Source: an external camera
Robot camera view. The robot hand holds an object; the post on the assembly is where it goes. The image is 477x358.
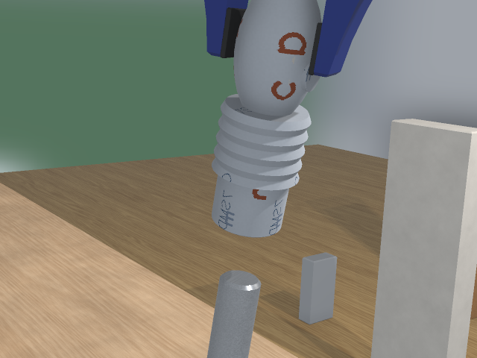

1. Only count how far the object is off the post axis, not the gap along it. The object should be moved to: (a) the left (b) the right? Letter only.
b

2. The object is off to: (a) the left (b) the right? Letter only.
a

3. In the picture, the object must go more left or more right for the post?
More right

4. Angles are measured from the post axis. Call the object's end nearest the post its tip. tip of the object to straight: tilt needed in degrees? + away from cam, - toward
-8°

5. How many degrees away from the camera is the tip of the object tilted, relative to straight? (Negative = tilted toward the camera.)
8°

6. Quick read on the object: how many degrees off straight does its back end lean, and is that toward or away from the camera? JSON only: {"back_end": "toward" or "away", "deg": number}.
{"back_end": "toward", "deg": 8}
